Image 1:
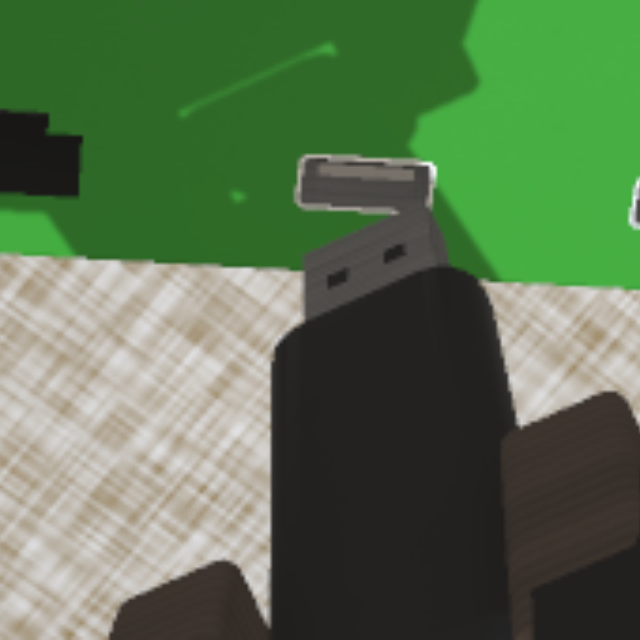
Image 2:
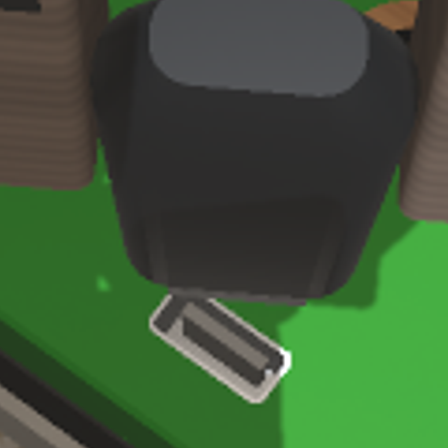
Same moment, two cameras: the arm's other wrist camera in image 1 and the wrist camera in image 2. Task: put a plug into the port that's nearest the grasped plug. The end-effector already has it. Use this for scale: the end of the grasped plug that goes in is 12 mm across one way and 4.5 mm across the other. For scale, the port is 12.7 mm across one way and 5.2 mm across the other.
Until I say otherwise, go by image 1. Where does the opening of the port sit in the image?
(365, 184)

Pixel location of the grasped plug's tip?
(373, 245)

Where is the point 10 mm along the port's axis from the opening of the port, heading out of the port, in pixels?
(371, 245)

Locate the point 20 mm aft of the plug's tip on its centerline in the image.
(389, 404)

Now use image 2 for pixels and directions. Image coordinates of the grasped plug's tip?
(238, 276)

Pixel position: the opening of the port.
(219, 341)

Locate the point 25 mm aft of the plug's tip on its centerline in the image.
(246, 191)

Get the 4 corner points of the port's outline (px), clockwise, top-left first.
(182, 282), (288, 359), (257, 401), (150, 324)

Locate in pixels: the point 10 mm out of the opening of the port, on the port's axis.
(220, 320)

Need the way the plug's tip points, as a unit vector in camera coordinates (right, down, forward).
[-0.02, 0.15, 0.99]

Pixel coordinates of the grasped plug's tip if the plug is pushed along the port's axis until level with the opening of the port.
(235, 312)

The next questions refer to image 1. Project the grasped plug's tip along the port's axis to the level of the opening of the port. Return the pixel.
(364, 155)

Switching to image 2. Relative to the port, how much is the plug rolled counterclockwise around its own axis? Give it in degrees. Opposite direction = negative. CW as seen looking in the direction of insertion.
31

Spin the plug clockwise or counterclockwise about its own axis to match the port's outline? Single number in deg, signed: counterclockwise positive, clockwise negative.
-31

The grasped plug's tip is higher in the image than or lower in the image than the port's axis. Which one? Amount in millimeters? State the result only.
2.9 mm higher

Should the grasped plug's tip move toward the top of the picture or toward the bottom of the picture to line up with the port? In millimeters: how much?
2.9 mm down

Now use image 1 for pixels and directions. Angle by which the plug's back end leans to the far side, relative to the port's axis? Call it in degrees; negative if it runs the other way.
0
